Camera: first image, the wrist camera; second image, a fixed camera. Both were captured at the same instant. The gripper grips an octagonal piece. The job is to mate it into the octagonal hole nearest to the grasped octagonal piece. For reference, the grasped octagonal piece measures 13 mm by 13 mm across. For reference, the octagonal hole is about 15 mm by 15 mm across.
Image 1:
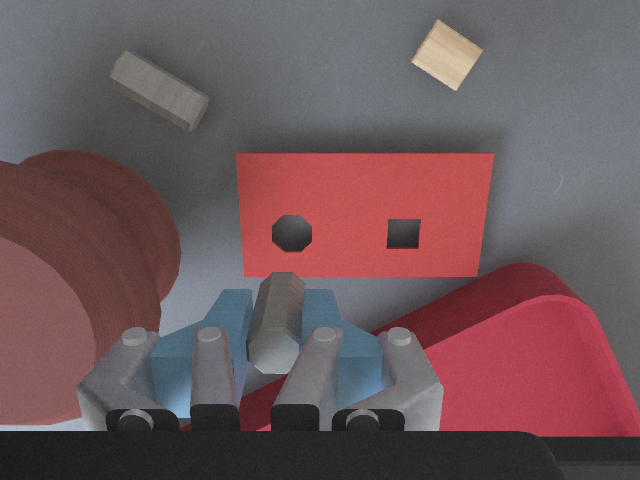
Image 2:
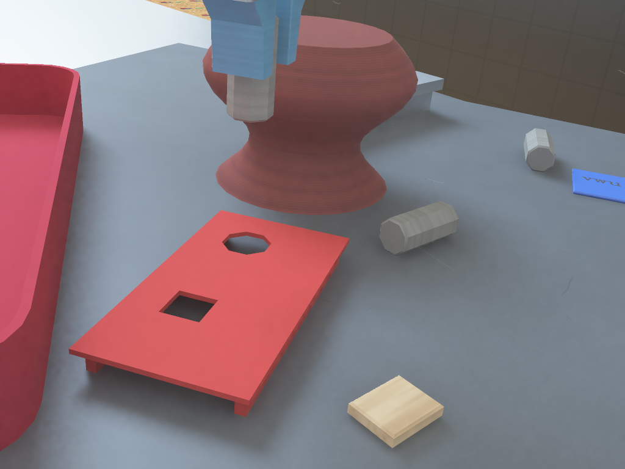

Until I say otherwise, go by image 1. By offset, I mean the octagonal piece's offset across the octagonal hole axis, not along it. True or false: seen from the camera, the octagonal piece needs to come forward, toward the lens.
True
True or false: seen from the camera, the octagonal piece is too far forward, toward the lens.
False
